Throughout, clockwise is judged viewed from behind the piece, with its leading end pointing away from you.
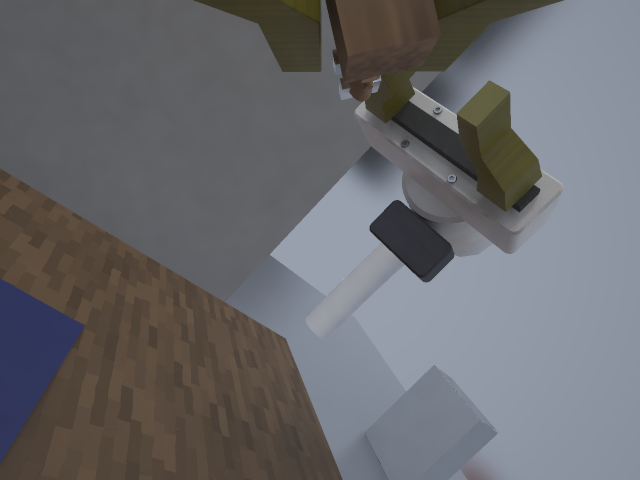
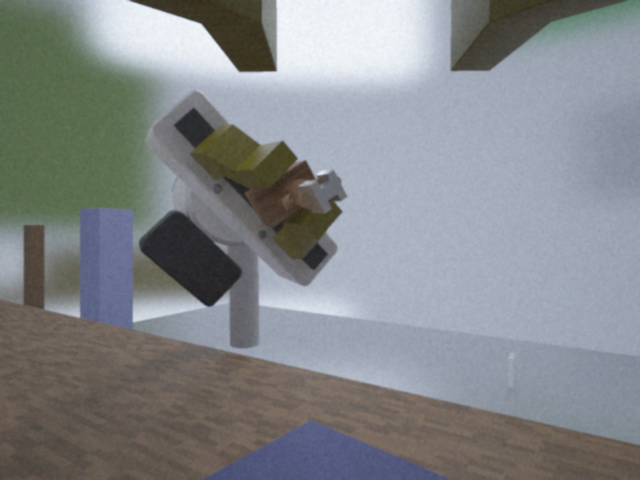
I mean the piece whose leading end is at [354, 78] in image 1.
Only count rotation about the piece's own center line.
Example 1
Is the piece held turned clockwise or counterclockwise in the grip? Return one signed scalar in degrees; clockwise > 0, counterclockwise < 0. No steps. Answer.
-13
